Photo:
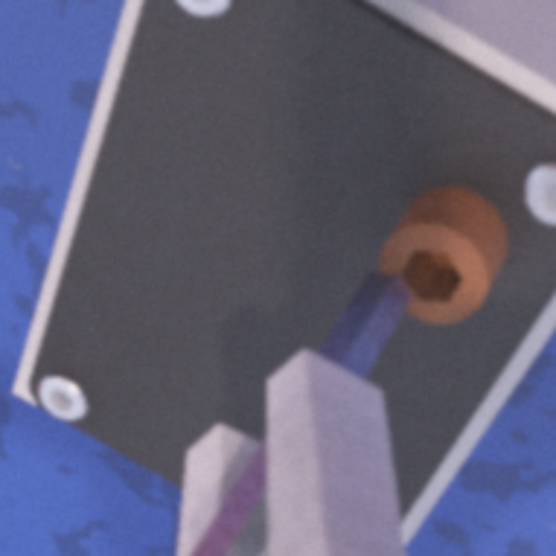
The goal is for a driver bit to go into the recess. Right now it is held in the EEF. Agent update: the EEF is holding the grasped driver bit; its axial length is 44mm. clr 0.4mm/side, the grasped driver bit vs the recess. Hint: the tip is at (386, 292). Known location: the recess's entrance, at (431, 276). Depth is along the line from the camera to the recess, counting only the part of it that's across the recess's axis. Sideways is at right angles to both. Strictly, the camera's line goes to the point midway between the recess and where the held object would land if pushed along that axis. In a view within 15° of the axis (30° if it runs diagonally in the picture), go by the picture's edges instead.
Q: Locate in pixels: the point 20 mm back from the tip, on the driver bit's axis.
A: (311, 414)
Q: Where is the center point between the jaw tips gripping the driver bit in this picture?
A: (282, 423)
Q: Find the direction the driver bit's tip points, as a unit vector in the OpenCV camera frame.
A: [0.37, -0.70, 0.60]
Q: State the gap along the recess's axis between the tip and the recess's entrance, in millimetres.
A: 2.7
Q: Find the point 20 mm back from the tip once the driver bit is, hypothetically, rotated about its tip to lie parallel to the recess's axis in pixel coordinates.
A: (317, 406)
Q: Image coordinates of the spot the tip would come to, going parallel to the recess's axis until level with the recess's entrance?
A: (394, 278)
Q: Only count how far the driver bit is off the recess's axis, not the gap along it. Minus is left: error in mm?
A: -3.1 mm
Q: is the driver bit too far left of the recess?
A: yes
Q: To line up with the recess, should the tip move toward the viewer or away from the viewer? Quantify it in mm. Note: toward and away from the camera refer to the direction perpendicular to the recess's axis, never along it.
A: 2.5 mm toward
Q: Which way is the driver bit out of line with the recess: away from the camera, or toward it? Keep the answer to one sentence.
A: It is out of line away from the camera.
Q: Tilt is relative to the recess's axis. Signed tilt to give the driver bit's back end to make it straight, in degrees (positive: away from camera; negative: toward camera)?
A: -4°
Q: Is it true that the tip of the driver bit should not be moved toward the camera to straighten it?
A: Yes
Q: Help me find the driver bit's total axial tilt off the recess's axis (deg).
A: 4
